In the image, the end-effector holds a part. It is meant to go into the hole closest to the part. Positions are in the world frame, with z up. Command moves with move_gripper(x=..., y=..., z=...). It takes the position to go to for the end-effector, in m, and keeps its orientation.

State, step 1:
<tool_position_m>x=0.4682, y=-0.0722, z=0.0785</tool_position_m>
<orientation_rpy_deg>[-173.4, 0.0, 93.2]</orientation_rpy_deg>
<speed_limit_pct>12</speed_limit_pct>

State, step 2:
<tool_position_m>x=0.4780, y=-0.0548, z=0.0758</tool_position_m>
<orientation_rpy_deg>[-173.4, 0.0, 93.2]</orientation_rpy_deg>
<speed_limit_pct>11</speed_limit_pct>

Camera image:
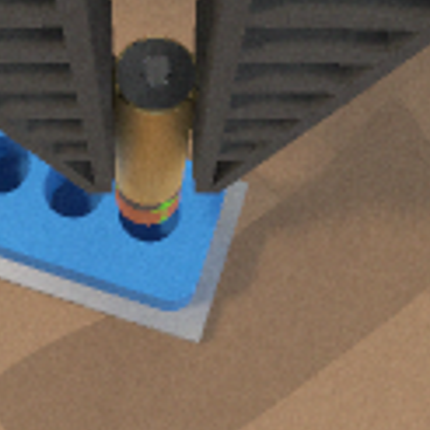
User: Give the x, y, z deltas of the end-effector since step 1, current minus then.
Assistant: x=0.0098, y=0.0174, z=-0.0027
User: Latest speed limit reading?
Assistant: 11%
